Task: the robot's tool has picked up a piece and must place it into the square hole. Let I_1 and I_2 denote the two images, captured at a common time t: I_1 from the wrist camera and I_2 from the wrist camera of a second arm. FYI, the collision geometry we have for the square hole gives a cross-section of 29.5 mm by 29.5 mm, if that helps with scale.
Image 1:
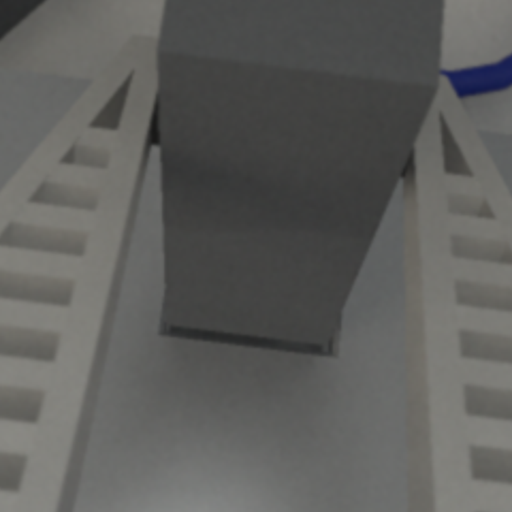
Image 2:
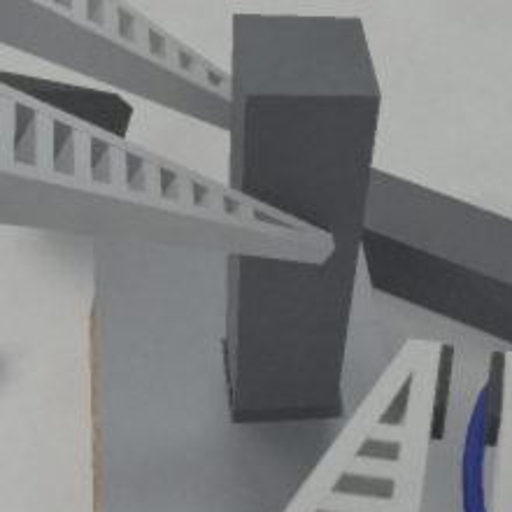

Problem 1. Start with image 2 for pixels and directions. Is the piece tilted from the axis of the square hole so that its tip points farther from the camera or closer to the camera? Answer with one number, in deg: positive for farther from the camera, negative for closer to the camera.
0
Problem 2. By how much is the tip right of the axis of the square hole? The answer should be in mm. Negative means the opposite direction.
-0.7
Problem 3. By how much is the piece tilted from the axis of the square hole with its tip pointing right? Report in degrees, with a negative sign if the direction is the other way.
0
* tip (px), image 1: (256, 258)
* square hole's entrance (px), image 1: (258, 260)
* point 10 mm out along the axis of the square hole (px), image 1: (262, 242)
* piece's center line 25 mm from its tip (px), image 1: (265, 209)
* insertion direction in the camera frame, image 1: [-0.06, 0.39, 0.92]
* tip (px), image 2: (280, 368)
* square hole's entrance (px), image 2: (282, 377)
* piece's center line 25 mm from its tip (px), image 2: (285, 307)
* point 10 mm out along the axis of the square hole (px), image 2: (284, 353)
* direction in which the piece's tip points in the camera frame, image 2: [-0.16, 0.61, 0.78]
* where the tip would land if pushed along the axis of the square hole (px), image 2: (279, 375)
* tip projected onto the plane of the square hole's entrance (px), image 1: (255, 263)
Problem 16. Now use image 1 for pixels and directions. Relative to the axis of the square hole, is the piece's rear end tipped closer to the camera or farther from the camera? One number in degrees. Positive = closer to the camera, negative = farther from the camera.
0
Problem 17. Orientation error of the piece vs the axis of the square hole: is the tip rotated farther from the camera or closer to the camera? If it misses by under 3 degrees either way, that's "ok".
ok
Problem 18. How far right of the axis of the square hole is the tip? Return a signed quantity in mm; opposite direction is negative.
-0.5
